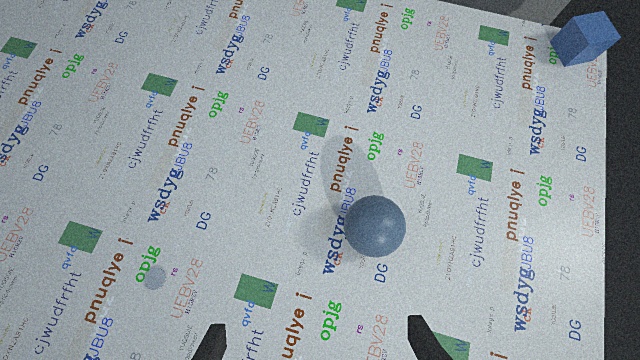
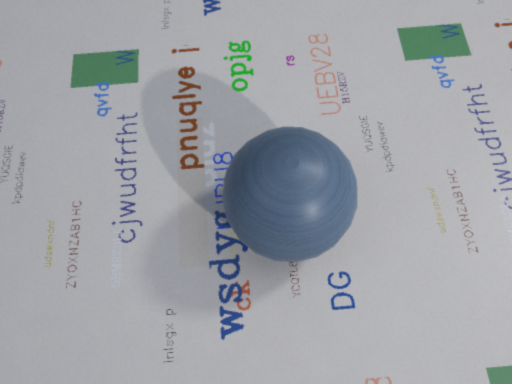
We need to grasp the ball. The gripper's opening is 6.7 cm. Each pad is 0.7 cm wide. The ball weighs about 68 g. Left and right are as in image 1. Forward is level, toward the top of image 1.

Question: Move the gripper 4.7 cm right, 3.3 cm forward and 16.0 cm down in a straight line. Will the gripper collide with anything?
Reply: No.
